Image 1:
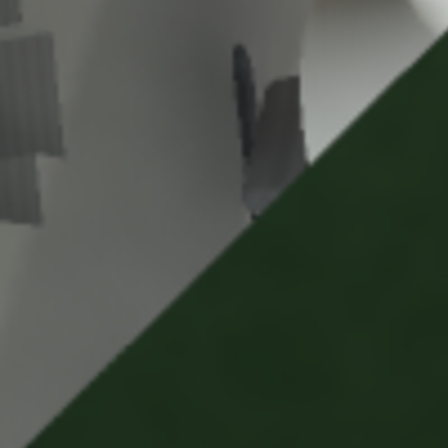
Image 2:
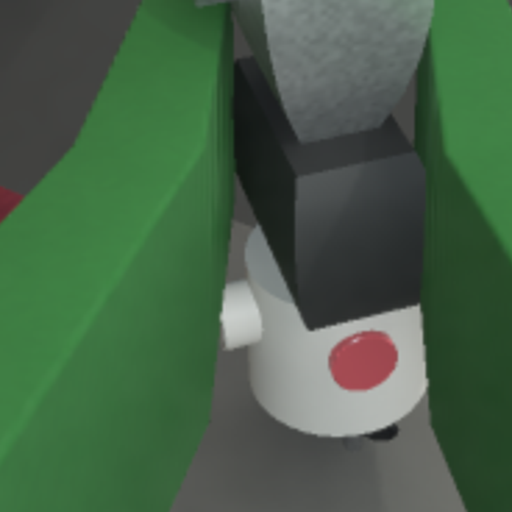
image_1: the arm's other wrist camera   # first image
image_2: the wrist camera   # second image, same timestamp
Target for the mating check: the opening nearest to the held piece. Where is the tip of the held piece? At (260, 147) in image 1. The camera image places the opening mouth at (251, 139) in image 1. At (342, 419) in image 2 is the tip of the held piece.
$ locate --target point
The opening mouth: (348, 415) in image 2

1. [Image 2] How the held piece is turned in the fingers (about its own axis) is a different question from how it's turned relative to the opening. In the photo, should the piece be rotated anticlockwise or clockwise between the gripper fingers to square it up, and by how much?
It should be rotated 17° clockwise between the fingers.

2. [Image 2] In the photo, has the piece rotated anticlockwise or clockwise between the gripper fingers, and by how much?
It has rotated 17° anticlockwise between the fingers.

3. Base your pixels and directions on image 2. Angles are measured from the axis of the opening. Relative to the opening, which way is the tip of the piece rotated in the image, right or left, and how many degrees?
Right, 3 degrees

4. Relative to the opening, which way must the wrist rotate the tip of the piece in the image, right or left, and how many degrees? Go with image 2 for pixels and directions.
Left, 3 degrees

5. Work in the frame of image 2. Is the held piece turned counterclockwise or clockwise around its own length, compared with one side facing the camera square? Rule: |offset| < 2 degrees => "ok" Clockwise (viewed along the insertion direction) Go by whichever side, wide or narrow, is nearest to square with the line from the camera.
counterclockwise

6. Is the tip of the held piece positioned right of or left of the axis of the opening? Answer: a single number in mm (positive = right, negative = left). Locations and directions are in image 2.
-0.4

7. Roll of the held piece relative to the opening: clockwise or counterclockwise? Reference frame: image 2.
clockwise

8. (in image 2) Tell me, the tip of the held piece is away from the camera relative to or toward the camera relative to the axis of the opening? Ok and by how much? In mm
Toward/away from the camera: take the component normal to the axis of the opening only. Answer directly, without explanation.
1.8 mm toward

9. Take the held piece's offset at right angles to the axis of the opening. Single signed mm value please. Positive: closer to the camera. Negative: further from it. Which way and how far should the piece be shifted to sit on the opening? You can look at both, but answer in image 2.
-1.8

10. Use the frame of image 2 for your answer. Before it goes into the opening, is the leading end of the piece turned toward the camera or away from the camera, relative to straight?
away

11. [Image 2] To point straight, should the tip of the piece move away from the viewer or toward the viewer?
toward

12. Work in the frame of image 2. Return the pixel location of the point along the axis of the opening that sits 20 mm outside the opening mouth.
(351, 185)

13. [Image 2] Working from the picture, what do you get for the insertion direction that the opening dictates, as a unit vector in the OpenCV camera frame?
[-0.01, 0.92, 0.39]

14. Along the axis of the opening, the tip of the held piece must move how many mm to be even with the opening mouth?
1.0 mm

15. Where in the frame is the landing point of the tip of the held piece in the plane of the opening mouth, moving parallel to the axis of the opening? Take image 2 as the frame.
(341, 429)

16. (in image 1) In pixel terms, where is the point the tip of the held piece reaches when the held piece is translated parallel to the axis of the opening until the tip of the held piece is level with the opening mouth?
(239, 151)

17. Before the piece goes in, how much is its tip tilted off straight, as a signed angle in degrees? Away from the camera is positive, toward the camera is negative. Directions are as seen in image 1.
+6°

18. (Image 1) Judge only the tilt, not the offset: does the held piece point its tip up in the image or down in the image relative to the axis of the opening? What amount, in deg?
1 degree down
